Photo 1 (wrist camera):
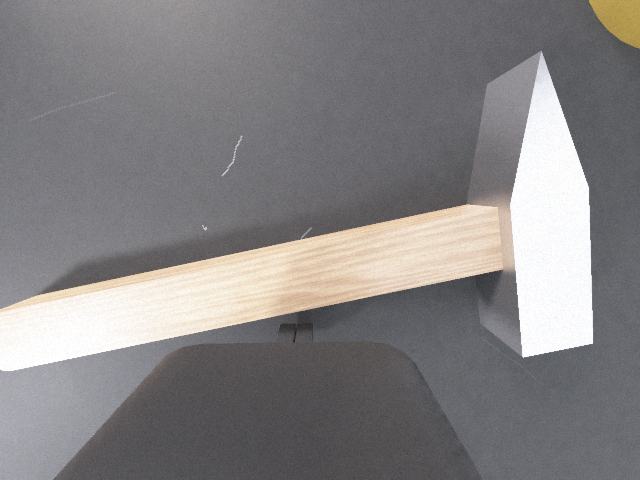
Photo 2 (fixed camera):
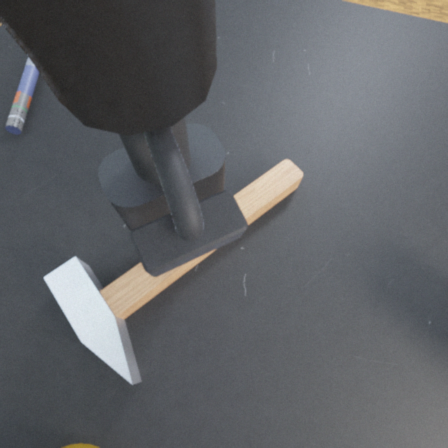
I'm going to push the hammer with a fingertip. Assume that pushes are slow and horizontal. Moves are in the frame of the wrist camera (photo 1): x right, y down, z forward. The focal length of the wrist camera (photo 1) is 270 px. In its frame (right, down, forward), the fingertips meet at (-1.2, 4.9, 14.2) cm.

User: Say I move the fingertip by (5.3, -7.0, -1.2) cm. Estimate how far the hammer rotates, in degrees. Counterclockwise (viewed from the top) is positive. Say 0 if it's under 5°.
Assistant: -41
